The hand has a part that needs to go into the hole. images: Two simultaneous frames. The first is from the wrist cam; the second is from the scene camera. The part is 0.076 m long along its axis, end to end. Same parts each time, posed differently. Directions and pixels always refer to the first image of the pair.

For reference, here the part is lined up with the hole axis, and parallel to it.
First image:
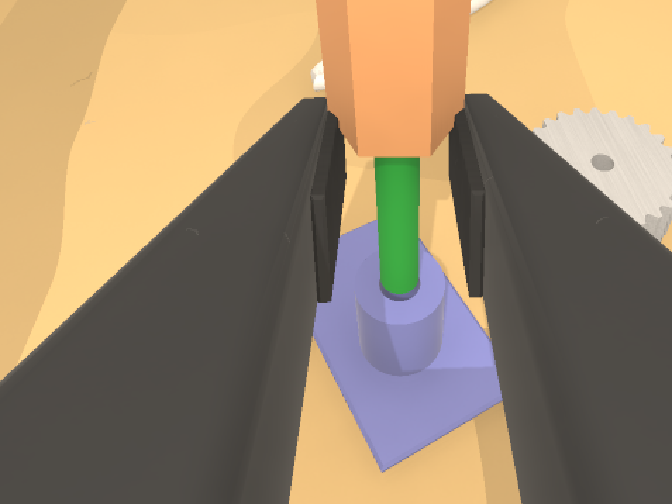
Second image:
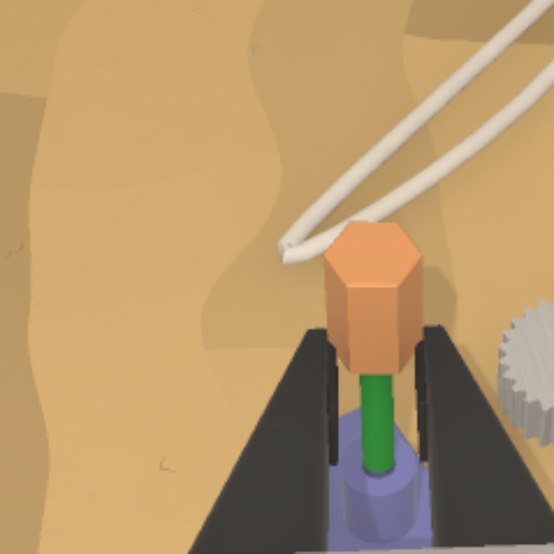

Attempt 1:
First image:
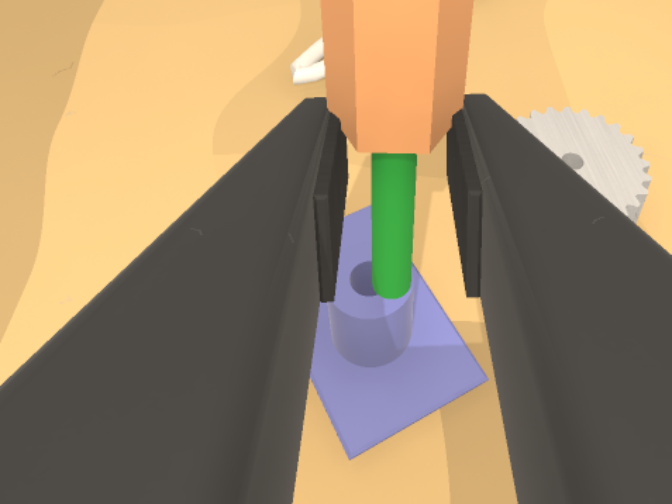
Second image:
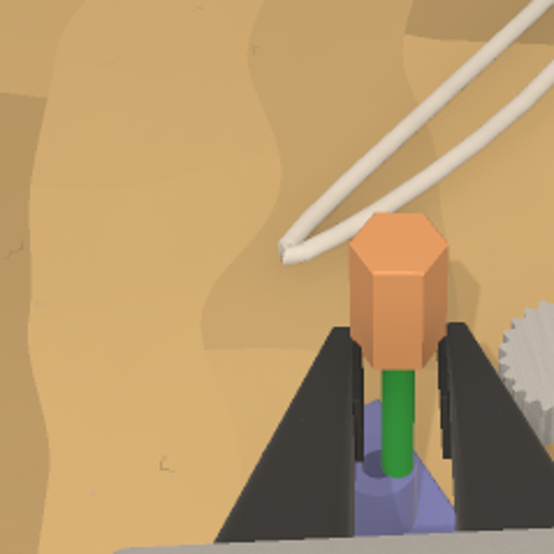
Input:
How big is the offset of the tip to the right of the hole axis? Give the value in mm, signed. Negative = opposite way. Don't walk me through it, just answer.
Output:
4
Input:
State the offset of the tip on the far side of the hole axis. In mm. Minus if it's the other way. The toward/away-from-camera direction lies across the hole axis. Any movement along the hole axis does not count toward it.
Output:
-5
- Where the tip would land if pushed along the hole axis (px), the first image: (391, 297)

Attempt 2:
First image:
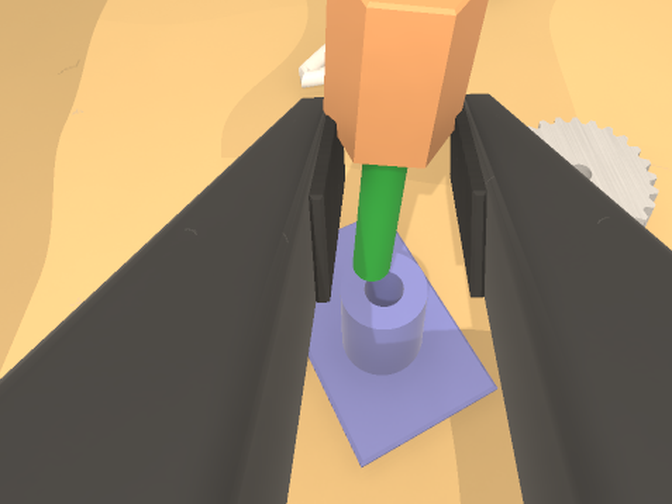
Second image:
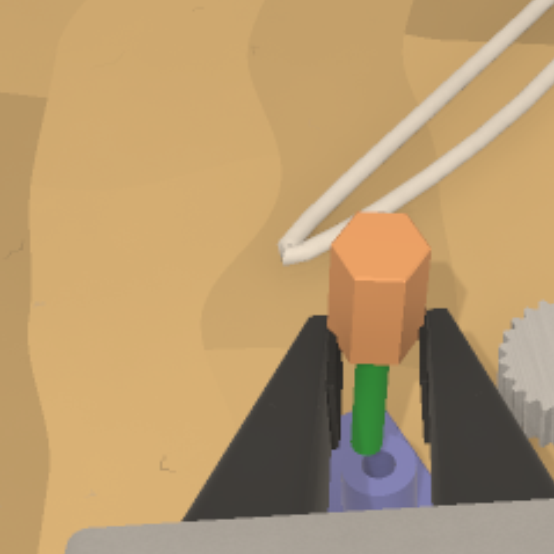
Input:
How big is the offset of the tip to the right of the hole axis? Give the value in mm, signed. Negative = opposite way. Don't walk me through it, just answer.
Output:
-3
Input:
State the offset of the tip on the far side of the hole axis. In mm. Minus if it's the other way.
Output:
1
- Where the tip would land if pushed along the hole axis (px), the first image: (371, 285)

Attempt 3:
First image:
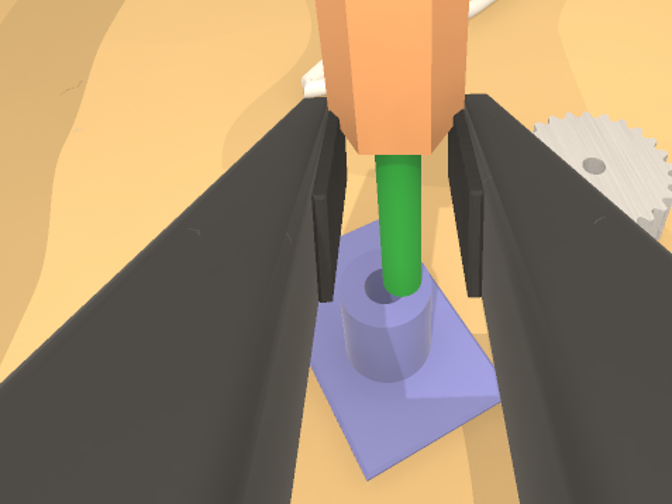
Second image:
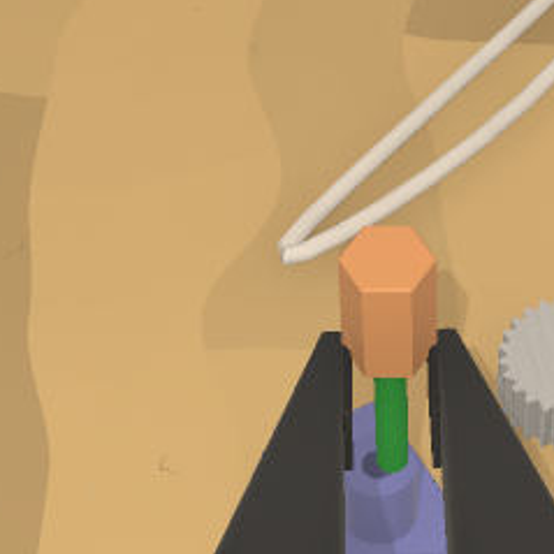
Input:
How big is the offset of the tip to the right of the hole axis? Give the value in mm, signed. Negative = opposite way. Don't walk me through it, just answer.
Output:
3
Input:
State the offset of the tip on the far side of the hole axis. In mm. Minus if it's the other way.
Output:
1
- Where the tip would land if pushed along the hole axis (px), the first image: (402, 280)

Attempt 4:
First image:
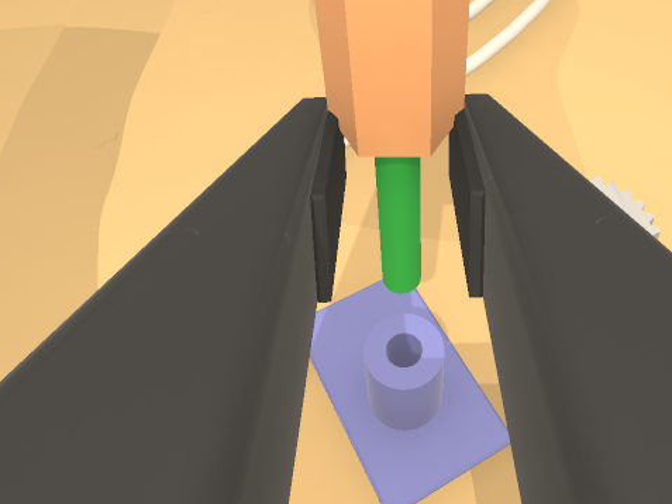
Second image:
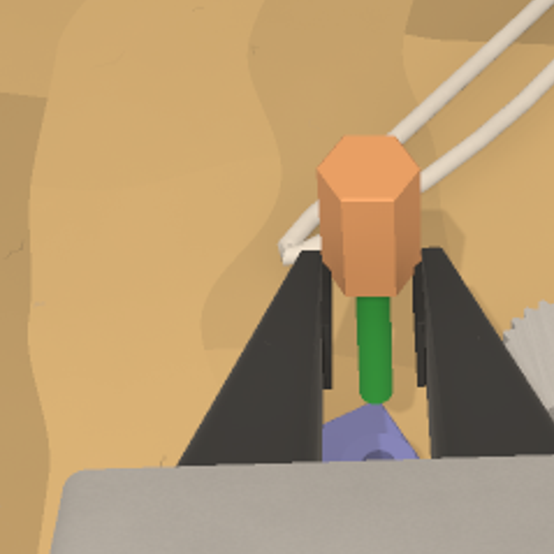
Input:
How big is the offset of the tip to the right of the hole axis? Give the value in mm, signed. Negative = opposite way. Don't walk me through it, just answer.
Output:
0
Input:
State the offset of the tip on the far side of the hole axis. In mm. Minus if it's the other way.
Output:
0
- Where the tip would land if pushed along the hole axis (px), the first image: (403, 349)

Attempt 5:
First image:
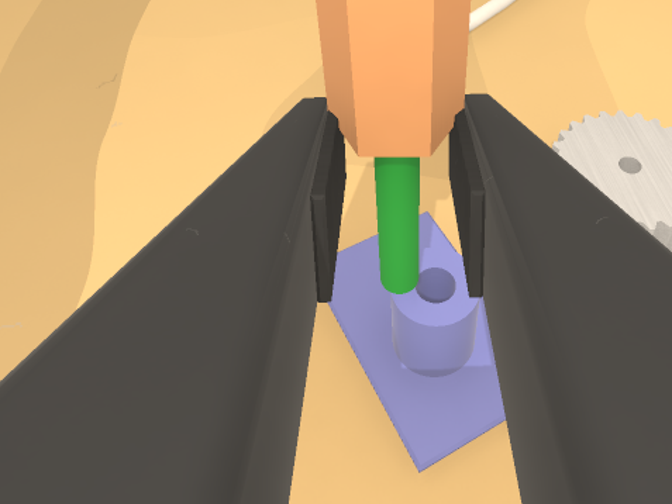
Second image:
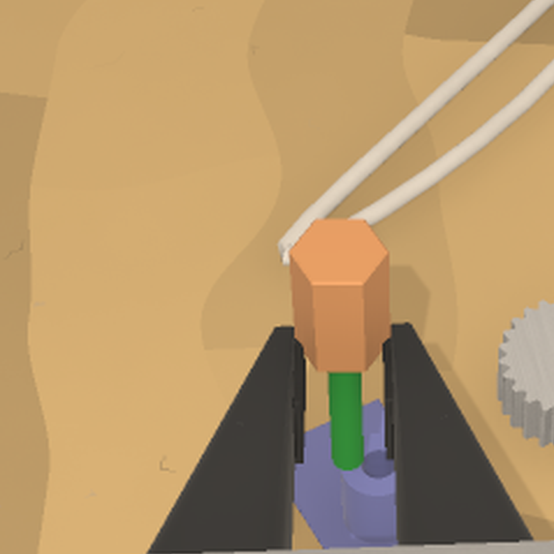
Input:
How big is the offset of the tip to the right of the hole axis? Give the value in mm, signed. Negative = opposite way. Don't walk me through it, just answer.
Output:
-7
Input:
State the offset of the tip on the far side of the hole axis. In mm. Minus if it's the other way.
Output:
-1
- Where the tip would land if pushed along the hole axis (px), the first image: (399, 287)
